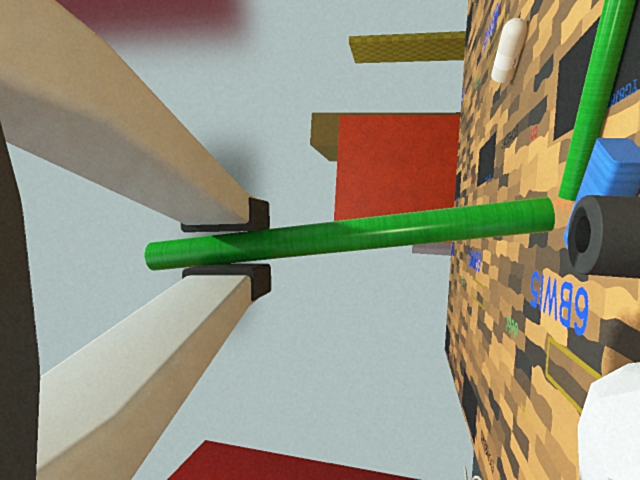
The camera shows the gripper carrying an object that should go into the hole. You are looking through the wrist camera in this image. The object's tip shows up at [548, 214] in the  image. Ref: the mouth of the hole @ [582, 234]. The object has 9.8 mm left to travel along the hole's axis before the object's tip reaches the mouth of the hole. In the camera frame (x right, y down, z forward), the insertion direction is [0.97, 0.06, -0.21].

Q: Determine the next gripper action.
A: Tilt the object's rear end 9.5 degrees toward the top of the picture, pivoting on its tip. Move the object 5.7 mm toward the bottom of the picture. Then push it straight in.
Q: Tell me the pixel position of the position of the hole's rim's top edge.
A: [584, 216]
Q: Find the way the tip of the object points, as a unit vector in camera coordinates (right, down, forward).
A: [0.97, -0.11, -0.20]
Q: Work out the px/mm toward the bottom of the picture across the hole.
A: 3.3
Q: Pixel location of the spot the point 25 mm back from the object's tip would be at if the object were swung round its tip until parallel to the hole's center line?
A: [463, 210]
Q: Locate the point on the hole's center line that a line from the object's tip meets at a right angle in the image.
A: [547, 232]
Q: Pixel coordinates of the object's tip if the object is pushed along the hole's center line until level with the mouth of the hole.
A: [583, 215]
